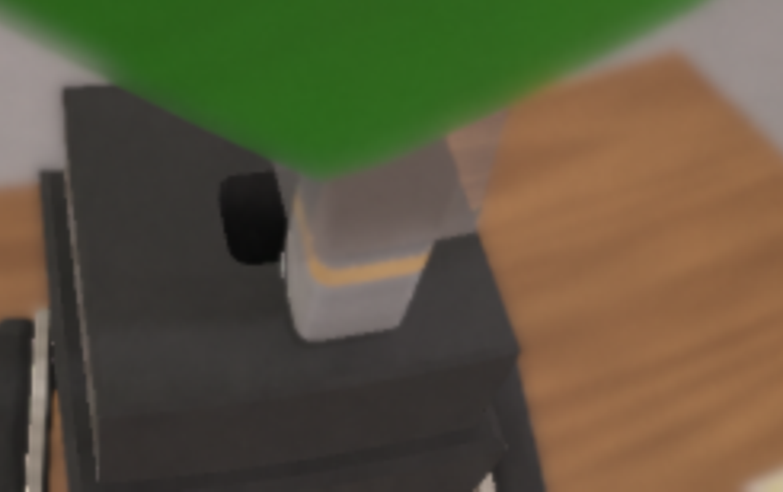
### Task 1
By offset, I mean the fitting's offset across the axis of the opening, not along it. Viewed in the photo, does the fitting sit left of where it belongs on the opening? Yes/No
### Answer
No

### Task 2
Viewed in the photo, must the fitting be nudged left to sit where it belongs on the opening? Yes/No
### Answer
Yes

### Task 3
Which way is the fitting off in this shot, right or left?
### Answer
It's off to the right.

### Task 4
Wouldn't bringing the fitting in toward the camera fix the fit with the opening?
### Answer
No
